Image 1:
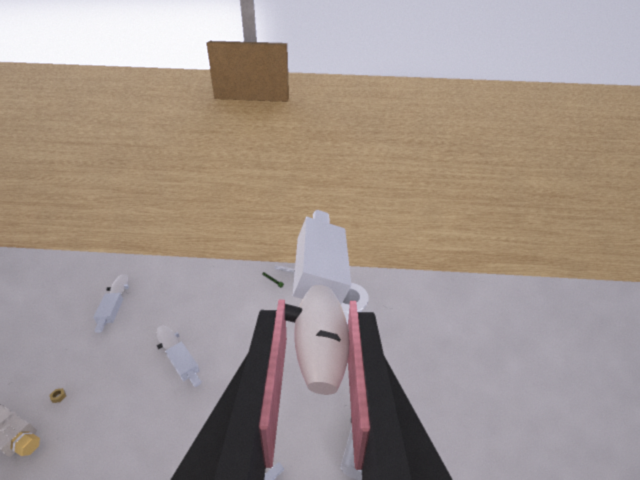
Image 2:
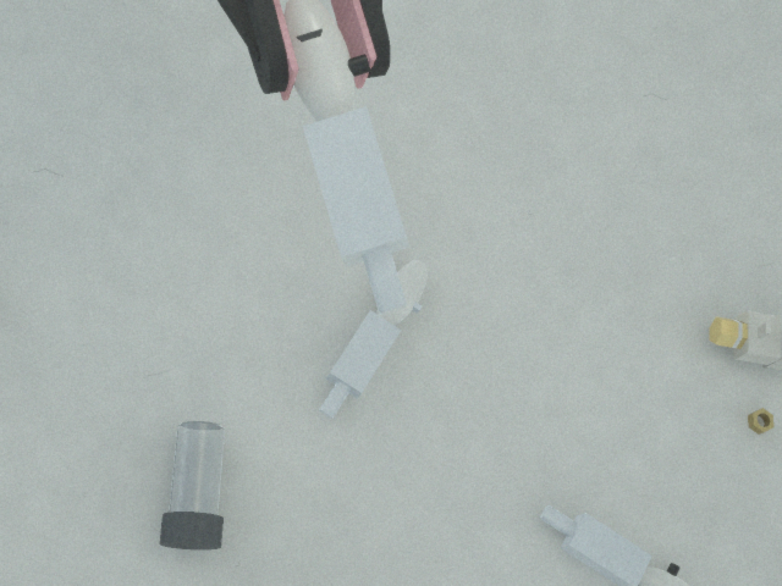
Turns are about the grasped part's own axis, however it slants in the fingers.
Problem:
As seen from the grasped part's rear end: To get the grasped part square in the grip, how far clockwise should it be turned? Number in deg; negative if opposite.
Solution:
-19
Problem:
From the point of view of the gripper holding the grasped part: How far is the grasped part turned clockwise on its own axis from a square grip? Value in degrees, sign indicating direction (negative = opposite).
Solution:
+19
